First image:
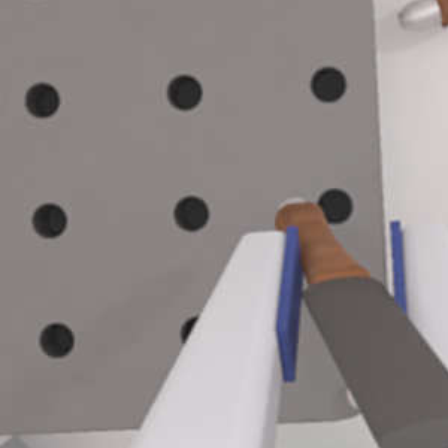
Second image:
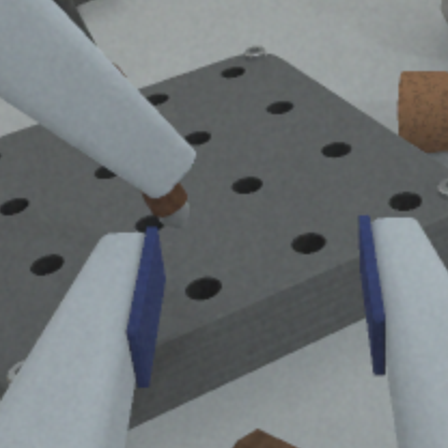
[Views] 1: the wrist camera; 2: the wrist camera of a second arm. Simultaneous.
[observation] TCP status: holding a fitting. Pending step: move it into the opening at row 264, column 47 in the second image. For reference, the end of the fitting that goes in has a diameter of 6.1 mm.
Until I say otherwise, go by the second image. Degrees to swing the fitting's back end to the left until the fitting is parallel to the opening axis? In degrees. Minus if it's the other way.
-12

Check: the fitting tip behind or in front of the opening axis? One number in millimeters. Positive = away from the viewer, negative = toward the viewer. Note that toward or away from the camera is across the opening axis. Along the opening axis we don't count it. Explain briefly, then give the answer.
The second image: leading end at [178, 221], opening at [47, 264]
The first image: leading end at [291, 209], opening at [198, 334]
Let g be the gap along the axis, d the offset away from the second image's camera, and s the offset to the right in the second image
s ≈ 26.9 mm
In the second image it looks -0.1 mm out along the axis: 0.84 g + 0.55 d - 0.04 s = -0.1
In the first image it looks -6.0 mm across the axis (down is positive): -0.75 d - 0.66 s = -6.0
Solving: g = 11.4 mm, d = -15.7 mm
Answer: -15.7

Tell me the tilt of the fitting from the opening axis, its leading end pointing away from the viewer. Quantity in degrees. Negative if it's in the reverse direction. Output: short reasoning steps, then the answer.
If it were straight, the fitting would be seen about 57° from end-on
It's seen about 39° from end-on
Its back end leans 57 - 39 = 18° toward the viewer, so its leading end points away from the viewer
Answer: 18

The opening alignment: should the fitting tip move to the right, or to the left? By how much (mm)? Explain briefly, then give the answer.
Leading end at [178, 221], opening at [47, 264]
Gap along the axis ≈ 11.6 mm
Pushed straight in, it lands at [190, 269]
Its miss has a component of 136.0 px to the right
Scale that way ≈ 5.06 px/mm
Offset = 136.0 / 5.06 = 26.9 mm
Answer: Left, 26.9 mm
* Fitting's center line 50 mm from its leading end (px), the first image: [361, 320]
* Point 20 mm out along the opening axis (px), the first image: [173, 355]
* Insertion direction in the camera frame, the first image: [0.03, -0.03, 1.00]
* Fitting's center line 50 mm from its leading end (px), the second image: [75, 35]
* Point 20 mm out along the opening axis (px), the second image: [19, 183]
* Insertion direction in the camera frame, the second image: [0.14, 0.84, 0.53]
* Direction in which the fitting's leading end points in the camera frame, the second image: [0.23, 0.57, 0.79]
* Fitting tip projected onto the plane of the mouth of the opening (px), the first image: [297, 206]

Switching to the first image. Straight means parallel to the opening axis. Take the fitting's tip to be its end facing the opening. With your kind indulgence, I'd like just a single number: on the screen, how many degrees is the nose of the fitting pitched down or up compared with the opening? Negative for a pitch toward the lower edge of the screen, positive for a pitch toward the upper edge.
+14°

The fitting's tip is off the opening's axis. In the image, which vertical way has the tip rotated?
Up
